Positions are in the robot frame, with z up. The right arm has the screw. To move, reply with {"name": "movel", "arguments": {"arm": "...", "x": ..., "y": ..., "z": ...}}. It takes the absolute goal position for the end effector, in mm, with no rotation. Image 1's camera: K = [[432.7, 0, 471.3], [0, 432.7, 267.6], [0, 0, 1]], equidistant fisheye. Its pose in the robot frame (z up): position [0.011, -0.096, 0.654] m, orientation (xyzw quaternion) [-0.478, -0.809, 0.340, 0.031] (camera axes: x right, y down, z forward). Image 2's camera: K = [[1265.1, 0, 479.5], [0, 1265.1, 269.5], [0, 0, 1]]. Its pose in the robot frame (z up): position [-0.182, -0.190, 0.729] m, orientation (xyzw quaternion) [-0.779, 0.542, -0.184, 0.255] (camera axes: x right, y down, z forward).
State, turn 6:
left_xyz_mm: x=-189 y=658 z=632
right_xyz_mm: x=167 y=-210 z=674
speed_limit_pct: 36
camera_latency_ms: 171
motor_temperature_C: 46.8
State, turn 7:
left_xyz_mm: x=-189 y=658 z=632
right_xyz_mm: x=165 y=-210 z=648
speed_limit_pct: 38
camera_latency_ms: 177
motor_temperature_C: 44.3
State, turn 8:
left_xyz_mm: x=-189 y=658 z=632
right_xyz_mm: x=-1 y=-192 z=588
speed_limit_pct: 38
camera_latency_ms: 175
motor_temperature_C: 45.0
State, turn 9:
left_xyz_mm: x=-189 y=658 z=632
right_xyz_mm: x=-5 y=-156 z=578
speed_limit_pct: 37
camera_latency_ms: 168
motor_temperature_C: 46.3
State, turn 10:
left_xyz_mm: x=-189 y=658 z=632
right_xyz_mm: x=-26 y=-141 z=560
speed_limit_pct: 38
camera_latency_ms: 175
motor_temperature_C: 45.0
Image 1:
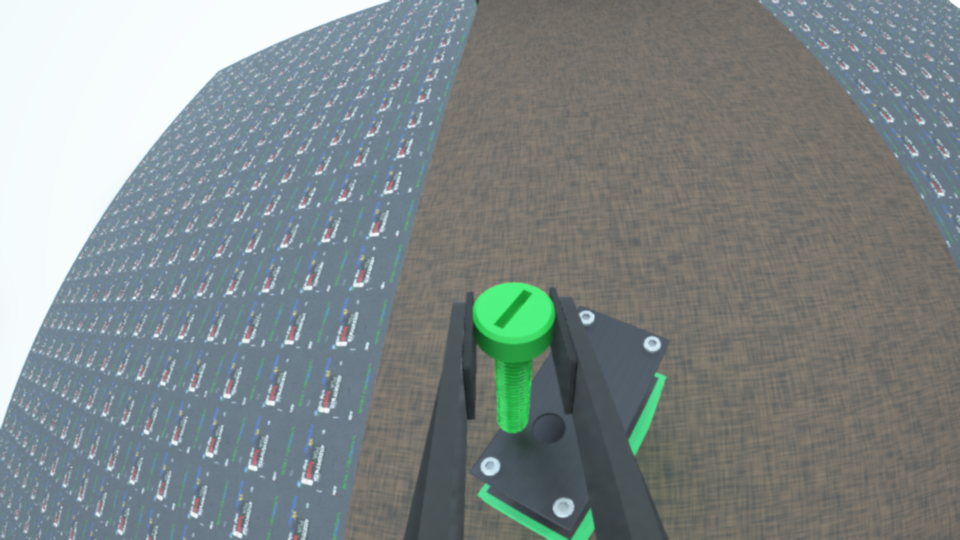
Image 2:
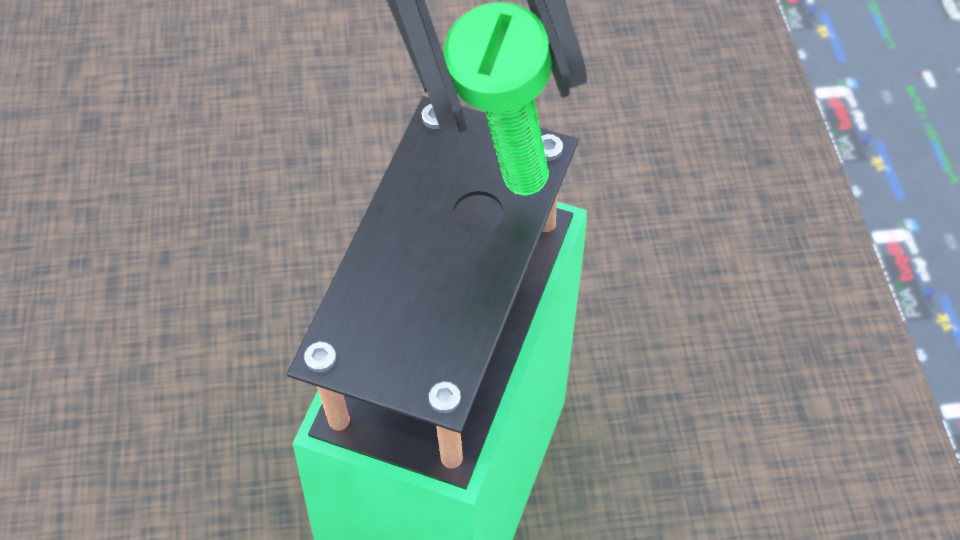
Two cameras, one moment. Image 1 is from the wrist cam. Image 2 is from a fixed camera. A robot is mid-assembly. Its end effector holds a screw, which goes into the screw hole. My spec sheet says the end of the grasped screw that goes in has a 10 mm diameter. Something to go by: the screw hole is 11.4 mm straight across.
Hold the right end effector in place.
{"name": "movel", "arguments": {"arm": "right", "x": -26, "y": -141, "z": 560}}
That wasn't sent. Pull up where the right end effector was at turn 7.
x=165 y=-210 z=648
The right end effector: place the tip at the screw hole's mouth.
{"name": "movel", "arguments": {"arm": "right", "x": -31, "y": -132, "z": 549}}
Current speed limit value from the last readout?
38%
